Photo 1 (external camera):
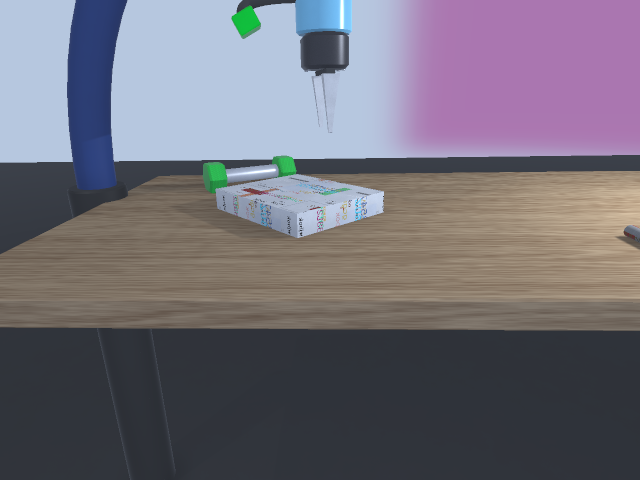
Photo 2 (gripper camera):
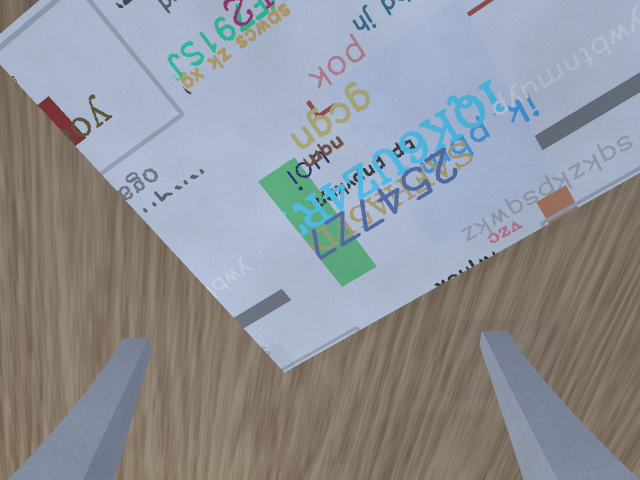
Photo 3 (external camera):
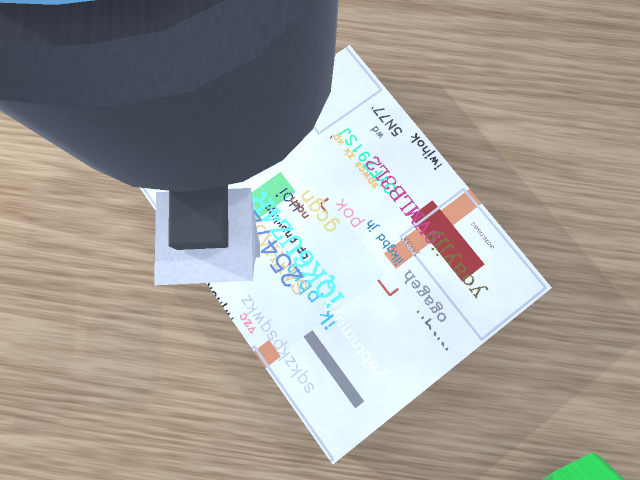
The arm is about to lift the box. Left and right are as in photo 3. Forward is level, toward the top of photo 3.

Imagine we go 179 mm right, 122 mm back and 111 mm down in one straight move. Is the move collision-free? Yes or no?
No
